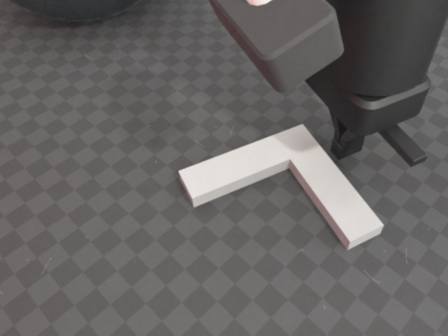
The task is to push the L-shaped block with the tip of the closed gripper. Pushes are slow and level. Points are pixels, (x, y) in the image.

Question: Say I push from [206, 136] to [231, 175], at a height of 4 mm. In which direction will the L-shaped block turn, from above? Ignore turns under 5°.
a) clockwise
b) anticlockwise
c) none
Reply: b
